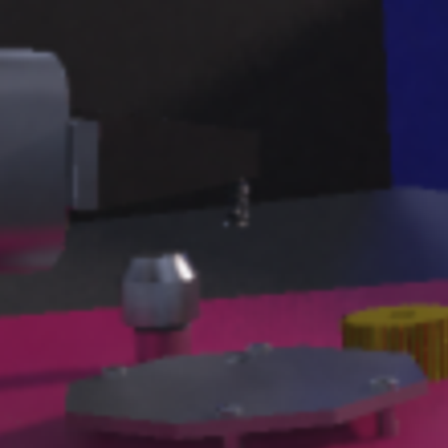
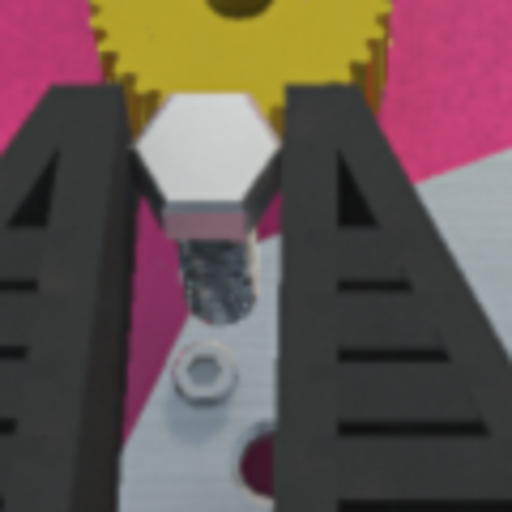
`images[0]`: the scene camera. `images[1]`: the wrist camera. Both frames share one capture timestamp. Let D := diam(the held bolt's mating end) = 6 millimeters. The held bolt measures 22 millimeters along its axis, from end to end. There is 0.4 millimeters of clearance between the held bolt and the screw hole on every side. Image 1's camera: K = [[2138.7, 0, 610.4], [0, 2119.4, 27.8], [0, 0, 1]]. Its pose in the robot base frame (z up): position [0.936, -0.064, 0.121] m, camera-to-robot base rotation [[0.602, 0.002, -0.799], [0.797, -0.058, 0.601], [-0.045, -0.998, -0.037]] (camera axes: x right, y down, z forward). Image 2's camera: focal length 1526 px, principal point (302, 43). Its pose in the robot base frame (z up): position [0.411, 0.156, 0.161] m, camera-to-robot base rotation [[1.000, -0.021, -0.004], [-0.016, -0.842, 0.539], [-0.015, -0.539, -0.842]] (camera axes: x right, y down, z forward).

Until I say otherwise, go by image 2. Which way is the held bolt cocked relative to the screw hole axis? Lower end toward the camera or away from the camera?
Toward
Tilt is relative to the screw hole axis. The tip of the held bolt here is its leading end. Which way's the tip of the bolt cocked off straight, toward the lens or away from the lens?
Toward
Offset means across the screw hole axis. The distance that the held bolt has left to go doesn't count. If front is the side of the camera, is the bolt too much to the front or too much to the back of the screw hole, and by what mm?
Too much to the back, 2.3 mm.
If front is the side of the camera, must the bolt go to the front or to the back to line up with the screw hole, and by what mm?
To the front, 2.3 mm.
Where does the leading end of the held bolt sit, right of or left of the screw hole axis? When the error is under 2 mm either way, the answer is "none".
Left
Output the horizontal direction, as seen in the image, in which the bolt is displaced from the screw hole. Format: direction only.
left
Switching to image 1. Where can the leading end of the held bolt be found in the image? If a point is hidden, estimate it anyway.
(236, 225)
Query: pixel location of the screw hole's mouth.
(241, 359)
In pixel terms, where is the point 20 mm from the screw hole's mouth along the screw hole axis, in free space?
(237, 288)
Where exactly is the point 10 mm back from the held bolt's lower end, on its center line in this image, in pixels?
(236, 189)
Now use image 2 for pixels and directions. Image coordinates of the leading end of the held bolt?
(221, 293)
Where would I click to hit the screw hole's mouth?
(272, 461)
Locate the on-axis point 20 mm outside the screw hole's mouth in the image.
(265, 391)
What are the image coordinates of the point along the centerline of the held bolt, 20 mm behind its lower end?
(208, 164)
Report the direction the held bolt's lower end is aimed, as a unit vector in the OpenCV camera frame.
[0.00, 0.57, 0.82]
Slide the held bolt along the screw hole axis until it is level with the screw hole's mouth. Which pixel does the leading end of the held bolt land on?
(244, 442)
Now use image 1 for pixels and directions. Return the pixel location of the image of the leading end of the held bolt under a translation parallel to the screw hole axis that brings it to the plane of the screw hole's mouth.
(243, 357)
